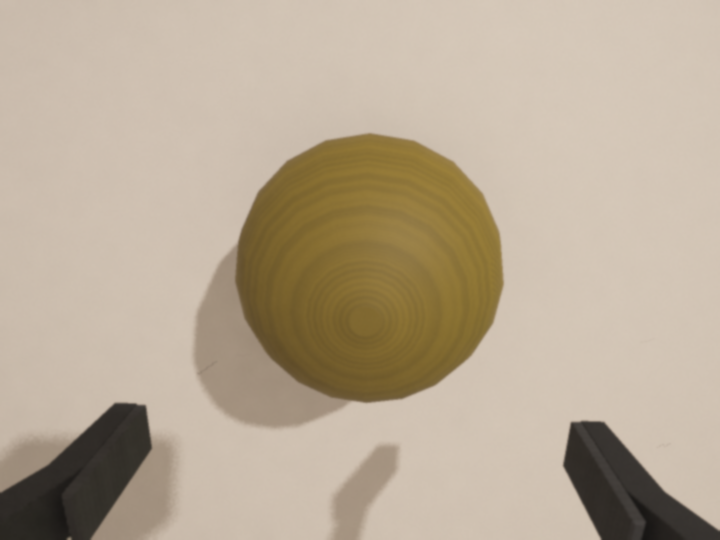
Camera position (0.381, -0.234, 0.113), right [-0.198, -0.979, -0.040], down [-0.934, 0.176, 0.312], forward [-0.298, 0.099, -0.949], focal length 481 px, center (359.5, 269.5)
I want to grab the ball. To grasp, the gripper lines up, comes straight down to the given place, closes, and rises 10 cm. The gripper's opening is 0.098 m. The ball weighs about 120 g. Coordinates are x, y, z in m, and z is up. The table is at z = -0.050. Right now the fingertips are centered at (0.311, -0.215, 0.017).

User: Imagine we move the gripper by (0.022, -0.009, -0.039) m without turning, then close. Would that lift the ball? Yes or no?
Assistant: Yes

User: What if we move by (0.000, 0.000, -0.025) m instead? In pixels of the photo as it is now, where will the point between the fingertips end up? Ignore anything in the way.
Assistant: (359, 378)
